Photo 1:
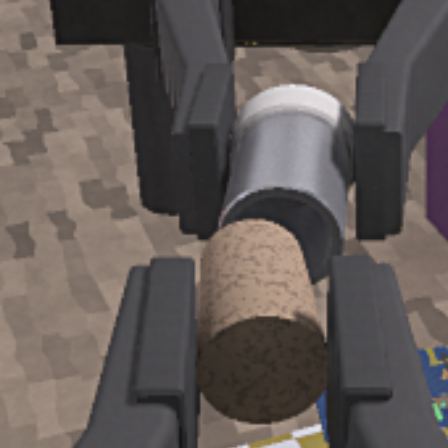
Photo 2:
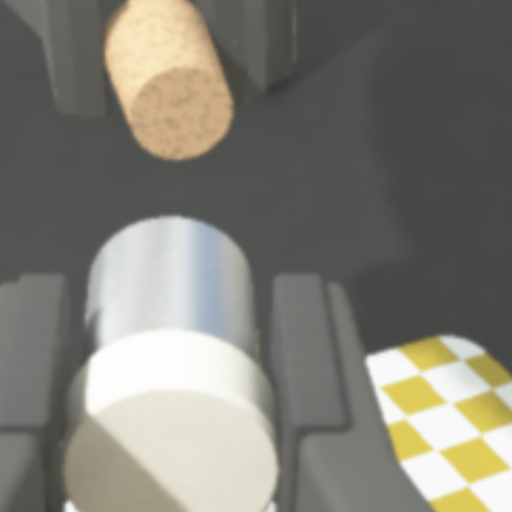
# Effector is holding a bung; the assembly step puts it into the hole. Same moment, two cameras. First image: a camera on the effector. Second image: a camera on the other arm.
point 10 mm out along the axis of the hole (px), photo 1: (275, 274)
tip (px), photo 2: (181, 113)
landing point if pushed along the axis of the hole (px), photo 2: (182, 204)

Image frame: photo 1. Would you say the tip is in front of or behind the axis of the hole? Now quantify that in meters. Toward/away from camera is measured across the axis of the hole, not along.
in front, 0.0117 m

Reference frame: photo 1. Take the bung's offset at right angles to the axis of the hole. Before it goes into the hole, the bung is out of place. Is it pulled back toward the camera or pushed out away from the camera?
Pulled back
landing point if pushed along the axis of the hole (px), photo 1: (267, 176)
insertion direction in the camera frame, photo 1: [0.09, -0.49, 0.87]
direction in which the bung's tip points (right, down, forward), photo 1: [-0.07, -0.48, 0.87]

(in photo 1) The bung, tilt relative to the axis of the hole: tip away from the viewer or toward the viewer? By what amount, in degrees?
away, 2 degrees
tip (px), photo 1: (251, 263)
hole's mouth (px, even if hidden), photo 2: (170, 285)
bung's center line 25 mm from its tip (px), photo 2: (155, 42)
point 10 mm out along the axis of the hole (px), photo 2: (170, 244)
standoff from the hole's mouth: 0.0255 m

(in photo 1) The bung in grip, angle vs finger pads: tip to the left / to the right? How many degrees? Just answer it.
left, 4 degrees

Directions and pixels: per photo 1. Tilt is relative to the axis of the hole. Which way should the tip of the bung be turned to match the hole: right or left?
Right

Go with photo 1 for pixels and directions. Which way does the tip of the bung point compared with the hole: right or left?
Left
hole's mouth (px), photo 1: (280, 240)
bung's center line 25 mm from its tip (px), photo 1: (264, 371)

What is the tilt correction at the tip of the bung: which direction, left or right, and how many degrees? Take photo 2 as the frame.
Left, 9°

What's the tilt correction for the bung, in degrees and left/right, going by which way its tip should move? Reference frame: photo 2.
9° left
